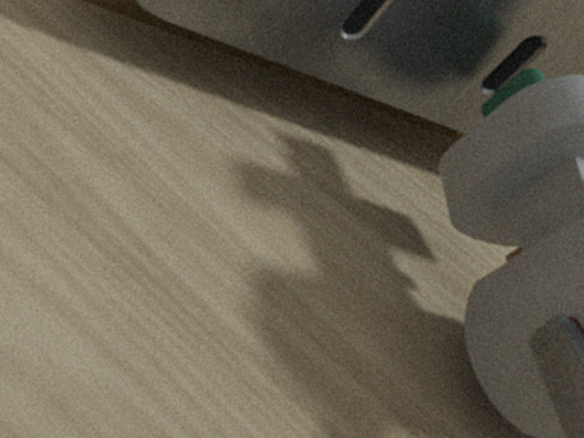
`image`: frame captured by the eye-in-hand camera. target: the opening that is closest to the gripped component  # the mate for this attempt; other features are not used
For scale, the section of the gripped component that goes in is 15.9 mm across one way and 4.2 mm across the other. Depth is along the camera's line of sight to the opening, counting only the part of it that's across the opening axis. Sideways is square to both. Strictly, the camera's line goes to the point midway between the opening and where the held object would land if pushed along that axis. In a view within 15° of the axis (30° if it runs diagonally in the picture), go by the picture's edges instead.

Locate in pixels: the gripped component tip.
(509, 90)
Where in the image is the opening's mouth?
(512, 65)
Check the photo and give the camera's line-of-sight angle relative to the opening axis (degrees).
46.6°
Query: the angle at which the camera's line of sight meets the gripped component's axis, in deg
50.1°
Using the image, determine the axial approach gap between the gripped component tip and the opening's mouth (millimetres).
6.8 mm
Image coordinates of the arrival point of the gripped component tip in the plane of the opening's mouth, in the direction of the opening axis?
(495, 71)
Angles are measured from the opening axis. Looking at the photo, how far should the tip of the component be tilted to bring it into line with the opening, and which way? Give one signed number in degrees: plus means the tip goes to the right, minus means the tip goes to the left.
-7.7°
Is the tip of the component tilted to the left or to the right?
The tip is tilted to the right.
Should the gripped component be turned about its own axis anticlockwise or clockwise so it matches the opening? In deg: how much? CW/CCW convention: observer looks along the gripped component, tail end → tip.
clockwise, 3.2°
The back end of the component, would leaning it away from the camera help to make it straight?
No
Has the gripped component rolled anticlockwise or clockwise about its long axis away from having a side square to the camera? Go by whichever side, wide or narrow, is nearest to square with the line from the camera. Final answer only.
anticlockwise
